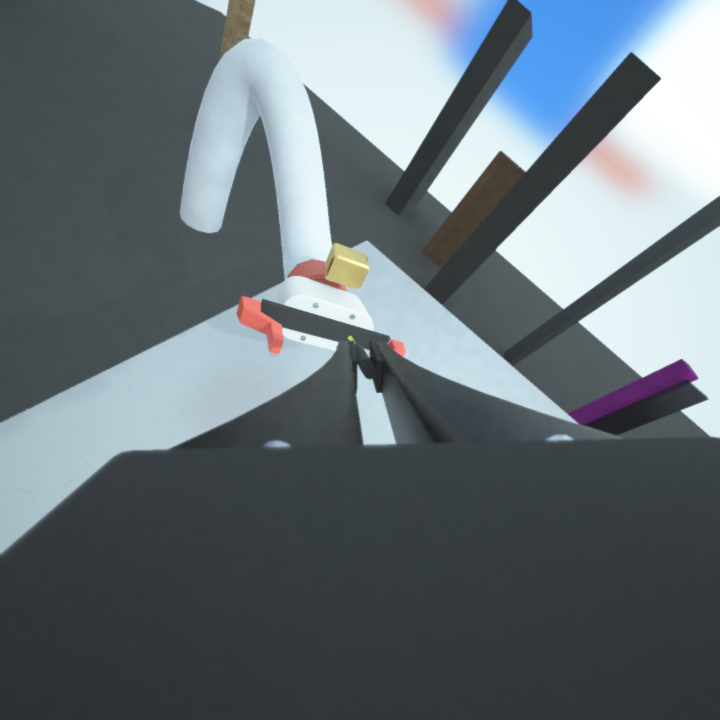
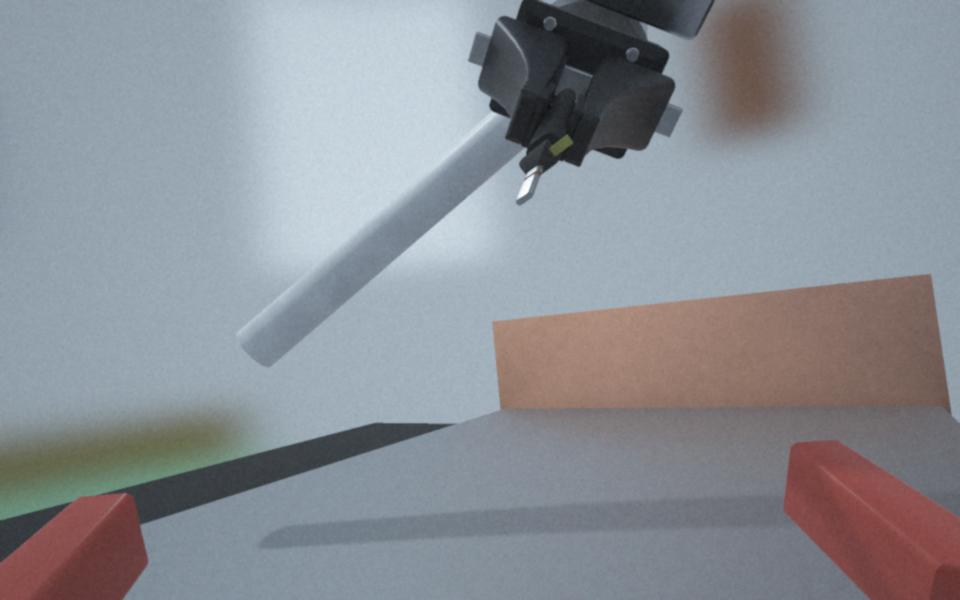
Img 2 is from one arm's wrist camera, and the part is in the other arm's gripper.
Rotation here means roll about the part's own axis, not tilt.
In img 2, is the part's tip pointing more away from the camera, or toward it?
toward

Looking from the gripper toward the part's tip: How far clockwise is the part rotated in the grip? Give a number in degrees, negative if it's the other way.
-32
